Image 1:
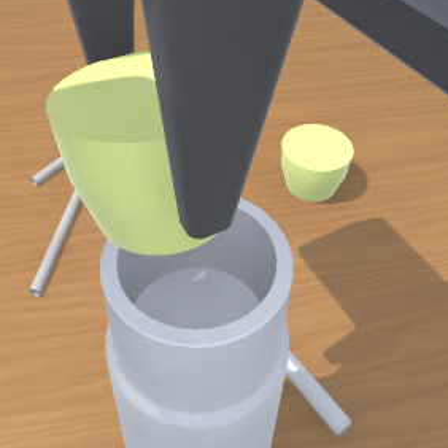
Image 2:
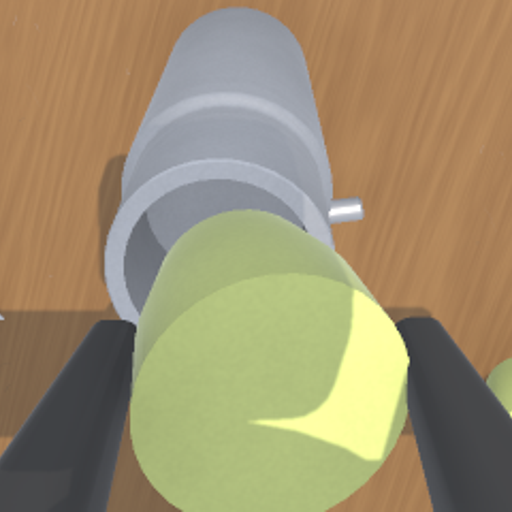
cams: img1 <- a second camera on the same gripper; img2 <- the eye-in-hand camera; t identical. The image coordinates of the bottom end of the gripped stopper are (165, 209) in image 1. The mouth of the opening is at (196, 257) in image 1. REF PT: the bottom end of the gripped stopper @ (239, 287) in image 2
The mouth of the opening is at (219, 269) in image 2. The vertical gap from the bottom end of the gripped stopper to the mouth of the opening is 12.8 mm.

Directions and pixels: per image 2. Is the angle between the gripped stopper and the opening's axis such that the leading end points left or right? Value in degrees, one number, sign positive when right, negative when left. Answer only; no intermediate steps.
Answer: -11

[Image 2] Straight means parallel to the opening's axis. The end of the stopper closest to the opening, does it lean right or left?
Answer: It leans left.

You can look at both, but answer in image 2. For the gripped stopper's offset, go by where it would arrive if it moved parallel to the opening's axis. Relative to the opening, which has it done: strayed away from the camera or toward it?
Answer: toward

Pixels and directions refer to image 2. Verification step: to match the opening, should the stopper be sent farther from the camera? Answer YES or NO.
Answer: YES
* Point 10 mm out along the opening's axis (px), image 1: (196, 224)
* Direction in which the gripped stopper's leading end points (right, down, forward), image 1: [0.08, 0.85, 0.52]
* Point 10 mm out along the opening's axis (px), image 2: (216, 304)
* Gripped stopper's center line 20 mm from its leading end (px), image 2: (266, 376)
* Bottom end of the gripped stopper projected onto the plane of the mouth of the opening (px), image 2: (241, 243)
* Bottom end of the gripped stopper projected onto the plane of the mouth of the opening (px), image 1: (168, 252)

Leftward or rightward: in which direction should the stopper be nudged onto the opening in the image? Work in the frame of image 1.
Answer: Rightward
